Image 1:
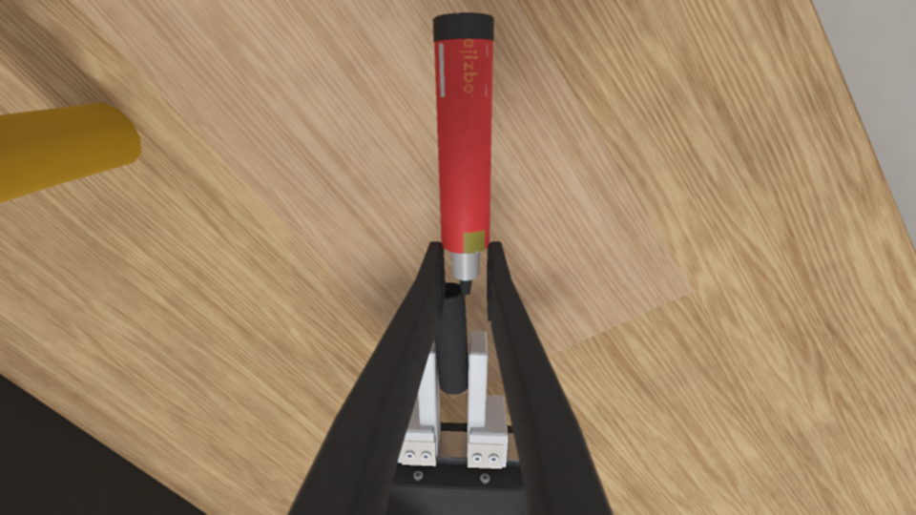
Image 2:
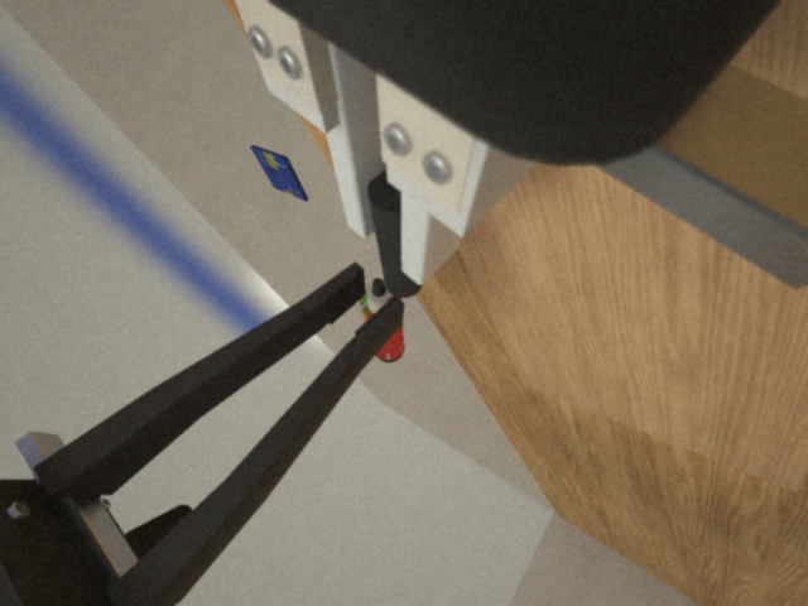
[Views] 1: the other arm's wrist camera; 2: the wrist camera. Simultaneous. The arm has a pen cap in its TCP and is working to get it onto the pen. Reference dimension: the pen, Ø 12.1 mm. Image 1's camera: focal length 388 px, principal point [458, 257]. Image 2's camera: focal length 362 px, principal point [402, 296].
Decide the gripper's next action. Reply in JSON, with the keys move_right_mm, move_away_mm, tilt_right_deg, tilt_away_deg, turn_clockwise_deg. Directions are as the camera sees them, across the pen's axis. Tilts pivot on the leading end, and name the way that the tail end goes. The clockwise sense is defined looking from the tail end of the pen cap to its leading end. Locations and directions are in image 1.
{"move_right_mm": 7.9, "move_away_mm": -7.1, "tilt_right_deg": -2, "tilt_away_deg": 0, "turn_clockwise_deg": 0}
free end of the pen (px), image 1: [466, 292]
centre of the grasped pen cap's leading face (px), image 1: [447, 289]
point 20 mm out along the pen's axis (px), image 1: [466, 333]
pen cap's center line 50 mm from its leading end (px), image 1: [454, 380]
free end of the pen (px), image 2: [377, 281]
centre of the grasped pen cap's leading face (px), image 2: [403, 280]
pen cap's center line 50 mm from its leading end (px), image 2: [396, 194]
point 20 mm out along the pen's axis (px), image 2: [372, 256]
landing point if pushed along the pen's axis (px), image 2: [403, 283]
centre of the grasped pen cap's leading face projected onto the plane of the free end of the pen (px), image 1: [447, 285]
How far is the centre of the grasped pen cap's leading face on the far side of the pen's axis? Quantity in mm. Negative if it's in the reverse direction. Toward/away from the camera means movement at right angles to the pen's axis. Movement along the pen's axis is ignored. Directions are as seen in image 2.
-2
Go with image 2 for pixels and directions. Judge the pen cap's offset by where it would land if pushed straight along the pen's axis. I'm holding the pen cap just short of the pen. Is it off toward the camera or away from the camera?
It's off toward the camera.
